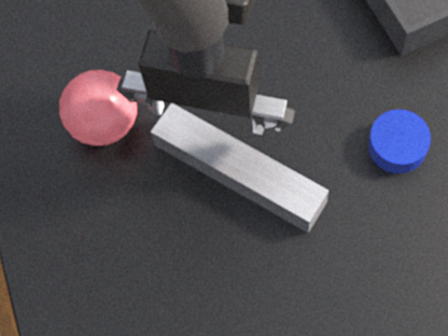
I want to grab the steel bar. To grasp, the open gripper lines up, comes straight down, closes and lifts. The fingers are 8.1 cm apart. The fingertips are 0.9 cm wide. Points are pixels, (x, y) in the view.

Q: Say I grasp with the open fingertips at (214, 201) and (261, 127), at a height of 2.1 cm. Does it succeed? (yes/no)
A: yes
